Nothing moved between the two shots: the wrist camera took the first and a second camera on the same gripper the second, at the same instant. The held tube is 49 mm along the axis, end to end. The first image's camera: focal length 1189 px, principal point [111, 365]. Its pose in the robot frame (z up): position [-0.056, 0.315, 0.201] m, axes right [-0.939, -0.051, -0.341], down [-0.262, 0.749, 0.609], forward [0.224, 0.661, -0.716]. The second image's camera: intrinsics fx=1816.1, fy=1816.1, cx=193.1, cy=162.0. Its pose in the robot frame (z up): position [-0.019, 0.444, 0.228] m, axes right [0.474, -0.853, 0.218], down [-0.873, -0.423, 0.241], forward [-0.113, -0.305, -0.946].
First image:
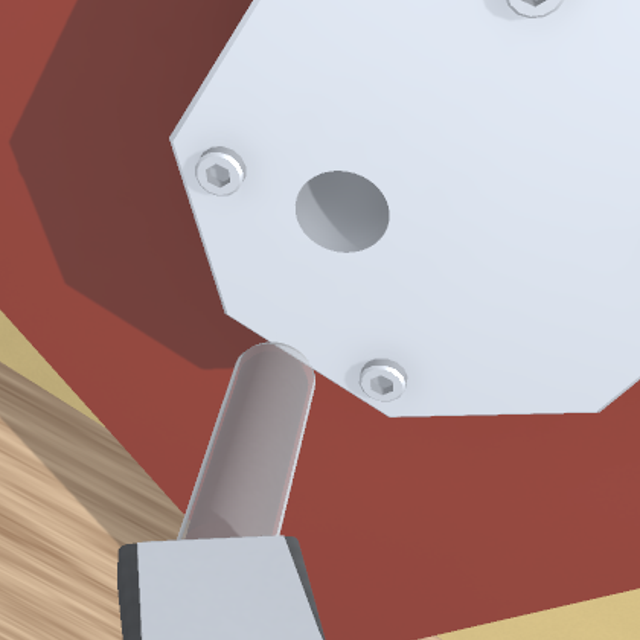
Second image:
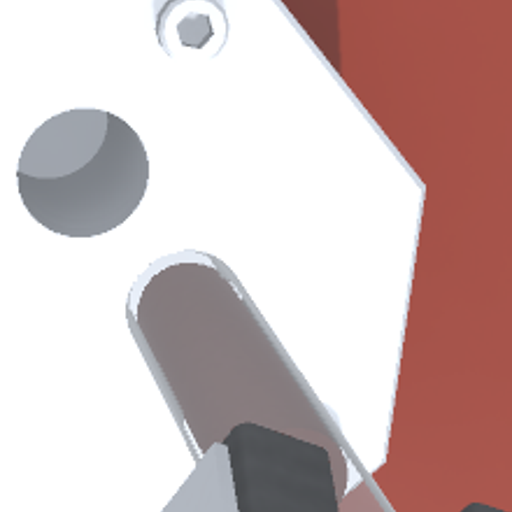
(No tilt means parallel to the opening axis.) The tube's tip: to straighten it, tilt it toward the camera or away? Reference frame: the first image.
Toward, by 4°.
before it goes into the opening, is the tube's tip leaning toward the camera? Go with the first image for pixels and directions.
no
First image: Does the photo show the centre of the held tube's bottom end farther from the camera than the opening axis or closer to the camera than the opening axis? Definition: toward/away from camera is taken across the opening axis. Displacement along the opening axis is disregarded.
closer
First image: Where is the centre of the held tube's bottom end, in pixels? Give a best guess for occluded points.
[275, 372]
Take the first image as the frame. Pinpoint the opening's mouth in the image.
[341, 212]
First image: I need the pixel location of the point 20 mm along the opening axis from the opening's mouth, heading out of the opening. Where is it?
[307, 299]
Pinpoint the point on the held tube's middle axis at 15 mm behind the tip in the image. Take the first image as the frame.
[250, 461]
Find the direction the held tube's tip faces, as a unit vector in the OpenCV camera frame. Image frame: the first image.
[0.27, -0.58, 0.77]
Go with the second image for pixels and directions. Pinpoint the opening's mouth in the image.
[83, 173]
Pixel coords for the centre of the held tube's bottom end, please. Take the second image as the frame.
[181, 301]
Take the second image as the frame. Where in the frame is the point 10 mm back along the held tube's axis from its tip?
[214, 358]
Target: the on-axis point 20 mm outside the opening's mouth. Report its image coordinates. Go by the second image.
[122, 233]
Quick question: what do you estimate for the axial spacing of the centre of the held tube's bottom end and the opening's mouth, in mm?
36.0
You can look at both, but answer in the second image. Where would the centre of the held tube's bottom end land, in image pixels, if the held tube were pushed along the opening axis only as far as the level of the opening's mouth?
[99, 179]
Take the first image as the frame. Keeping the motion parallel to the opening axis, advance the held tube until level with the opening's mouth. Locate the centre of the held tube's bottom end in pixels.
[342, 202]
